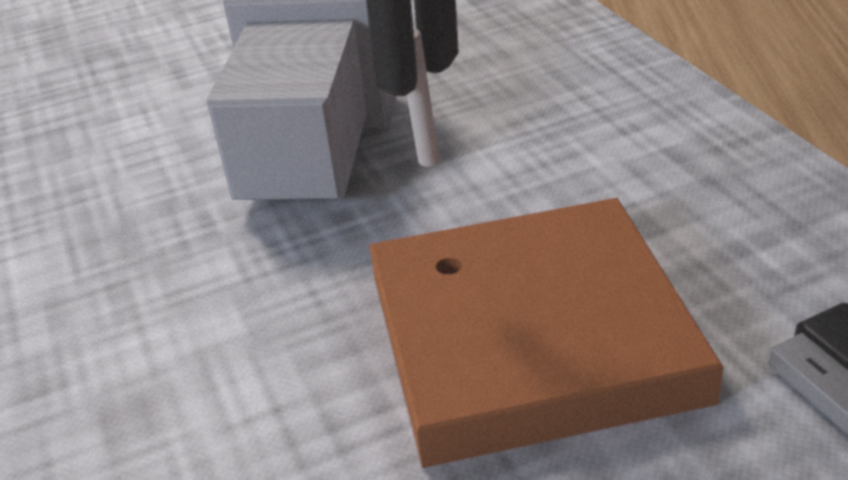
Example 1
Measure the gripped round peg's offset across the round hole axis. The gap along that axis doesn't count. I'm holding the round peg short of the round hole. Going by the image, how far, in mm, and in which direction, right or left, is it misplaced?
2.0 mm, left

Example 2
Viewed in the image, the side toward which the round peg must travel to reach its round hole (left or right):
Right

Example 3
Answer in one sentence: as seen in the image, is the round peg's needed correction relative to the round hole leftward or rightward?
Its needed correction is rightward.

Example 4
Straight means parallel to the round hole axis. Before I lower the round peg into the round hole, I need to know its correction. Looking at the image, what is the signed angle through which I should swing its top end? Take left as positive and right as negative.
-3°

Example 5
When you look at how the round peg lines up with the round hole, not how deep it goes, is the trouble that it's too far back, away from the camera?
No

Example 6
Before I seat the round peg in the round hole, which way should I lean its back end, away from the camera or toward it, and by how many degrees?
Away from the camera, by 9 degrees.

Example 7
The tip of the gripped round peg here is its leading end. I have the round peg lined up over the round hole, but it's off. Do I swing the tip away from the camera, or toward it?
Toward the camera.

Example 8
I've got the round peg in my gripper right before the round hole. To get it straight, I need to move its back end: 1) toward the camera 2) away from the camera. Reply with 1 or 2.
2
